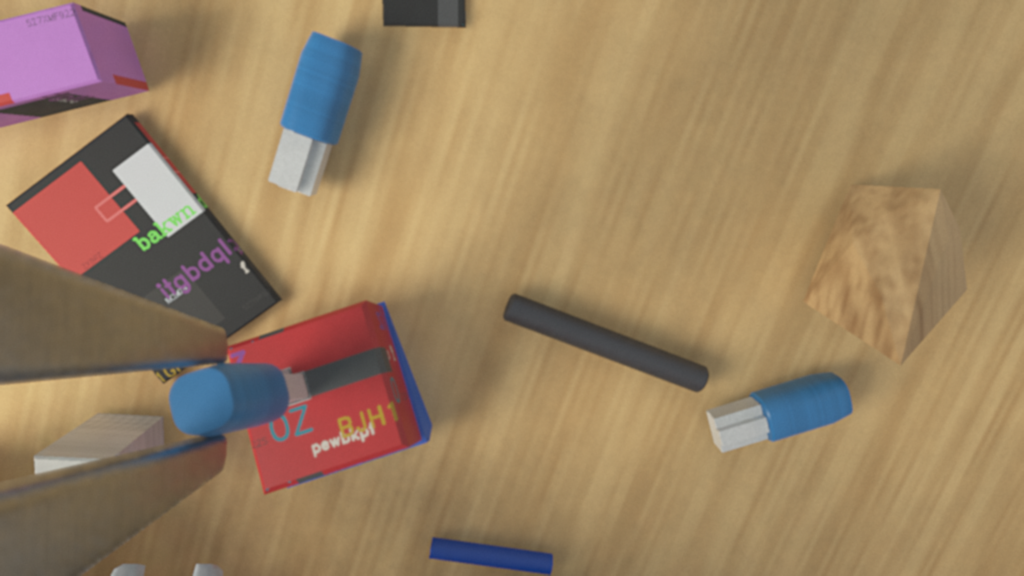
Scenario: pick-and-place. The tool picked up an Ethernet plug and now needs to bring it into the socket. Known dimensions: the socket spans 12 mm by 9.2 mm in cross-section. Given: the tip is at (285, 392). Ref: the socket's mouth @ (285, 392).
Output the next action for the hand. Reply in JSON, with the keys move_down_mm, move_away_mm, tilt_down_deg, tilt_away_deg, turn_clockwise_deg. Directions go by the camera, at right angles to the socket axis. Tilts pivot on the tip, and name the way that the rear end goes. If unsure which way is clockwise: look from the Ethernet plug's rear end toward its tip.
{"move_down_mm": 0.0, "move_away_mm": 0.1, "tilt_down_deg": 0, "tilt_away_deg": 0, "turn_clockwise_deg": 0}
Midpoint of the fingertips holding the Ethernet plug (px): (217, 398)
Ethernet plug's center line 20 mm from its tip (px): (249, 395)
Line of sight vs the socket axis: 23.5 degrees
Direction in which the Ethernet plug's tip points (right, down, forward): [0.06, 0.12, 0.99]

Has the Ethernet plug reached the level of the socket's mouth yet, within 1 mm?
Yes
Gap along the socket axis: 0 mm
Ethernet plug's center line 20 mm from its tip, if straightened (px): (249, 395)
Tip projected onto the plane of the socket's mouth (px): (285, 392)
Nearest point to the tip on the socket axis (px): (285, 392)
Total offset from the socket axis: 0 mm
